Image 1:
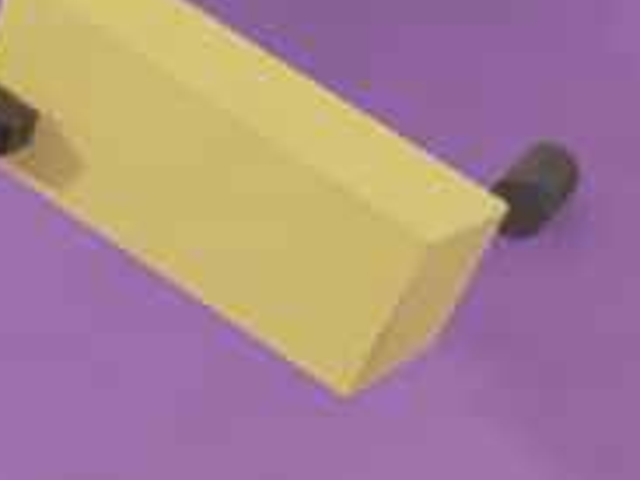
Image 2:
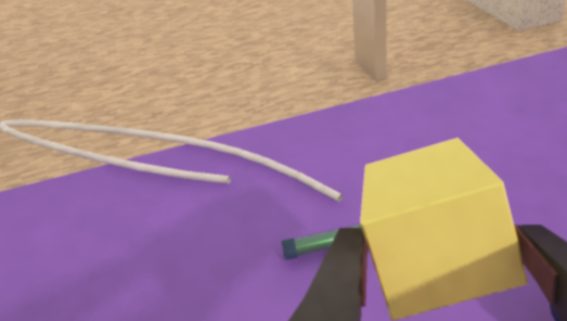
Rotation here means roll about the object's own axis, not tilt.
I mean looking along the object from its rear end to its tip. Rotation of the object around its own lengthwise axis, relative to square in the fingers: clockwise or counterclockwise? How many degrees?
16 degrees counterclockwise

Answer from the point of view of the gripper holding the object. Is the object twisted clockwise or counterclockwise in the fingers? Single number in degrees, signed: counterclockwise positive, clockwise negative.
16

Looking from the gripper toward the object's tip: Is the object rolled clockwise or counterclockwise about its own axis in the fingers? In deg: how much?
16 degrees counterclockwise

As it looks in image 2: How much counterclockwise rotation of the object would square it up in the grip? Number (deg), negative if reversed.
-16
